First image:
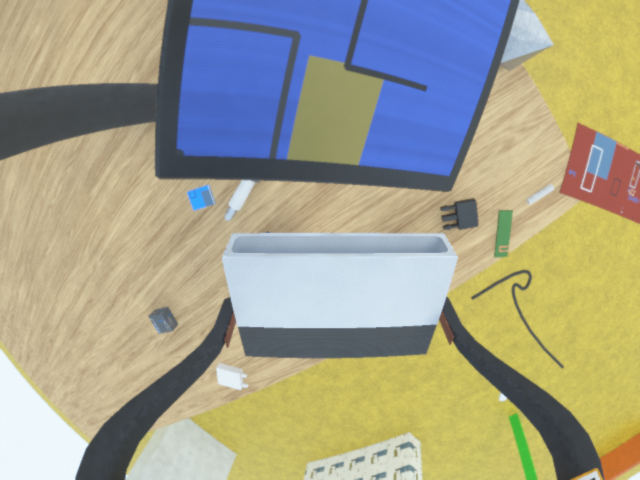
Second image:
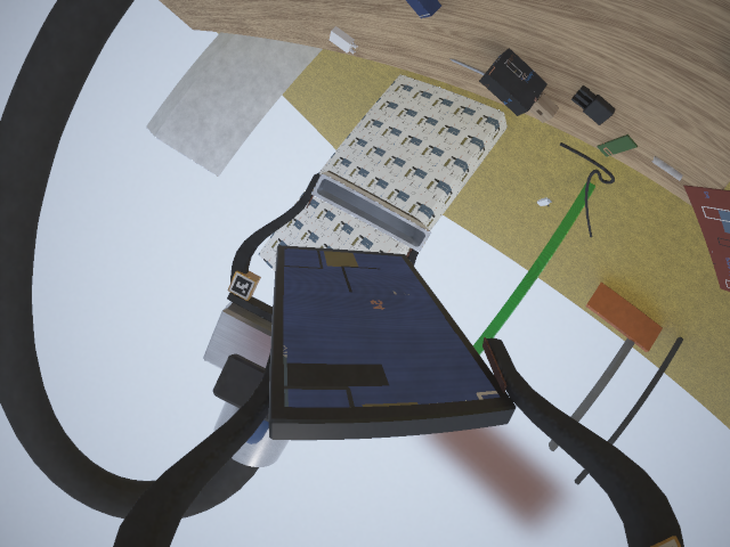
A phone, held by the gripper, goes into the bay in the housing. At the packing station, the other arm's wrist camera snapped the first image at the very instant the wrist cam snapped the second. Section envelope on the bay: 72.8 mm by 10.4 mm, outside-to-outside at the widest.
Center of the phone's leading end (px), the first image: (326, 176)
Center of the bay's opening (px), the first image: (341, 244)
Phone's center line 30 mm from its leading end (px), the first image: (363, 38)
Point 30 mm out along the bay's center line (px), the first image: (344, 156)
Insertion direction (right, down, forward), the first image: [0.00, 0.84, 0.54]
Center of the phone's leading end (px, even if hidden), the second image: (342, 255)
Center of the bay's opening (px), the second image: (372, 213)
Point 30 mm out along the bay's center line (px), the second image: (373, 220)
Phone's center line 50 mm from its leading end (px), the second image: (358, 300)
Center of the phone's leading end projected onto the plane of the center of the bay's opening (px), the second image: (345, 242)
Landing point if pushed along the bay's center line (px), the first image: (325, 293)
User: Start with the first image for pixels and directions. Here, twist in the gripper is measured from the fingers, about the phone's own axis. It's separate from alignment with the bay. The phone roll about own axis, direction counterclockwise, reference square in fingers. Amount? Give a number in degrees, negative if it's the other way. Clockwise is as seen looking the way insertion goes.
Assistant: -10
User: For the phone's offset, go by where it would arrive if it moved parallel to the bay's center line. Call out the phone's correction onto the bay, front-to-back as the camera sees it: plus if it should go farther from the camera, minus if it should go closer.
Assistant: +24.5 mm
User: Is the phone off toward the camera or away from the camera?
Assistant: toward the camera
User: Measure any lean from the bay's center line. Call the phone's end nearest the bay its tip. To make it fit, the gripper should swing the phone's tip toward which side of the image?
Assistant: Right
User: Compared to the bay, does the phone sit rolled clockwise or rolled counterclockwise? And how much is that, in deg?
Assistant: Counterclockwise, 21°
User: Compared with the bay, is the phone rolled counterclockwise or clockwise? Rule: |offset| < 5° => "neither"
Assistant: Counterclockwise
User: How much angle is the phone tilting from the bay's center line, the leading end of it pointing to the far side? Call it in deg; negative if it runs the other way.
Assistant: 1
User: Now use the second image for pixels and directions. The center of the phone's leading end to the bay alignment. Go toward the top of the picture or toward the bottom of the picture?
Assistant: Up
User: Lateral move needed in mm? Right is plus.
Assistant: 16.6 mm
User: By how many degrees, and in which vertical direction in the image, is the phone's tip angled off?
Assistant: 8° up
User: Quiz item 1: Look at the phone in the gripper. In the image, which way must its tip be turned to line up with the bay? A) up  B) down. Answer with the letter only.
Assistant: B
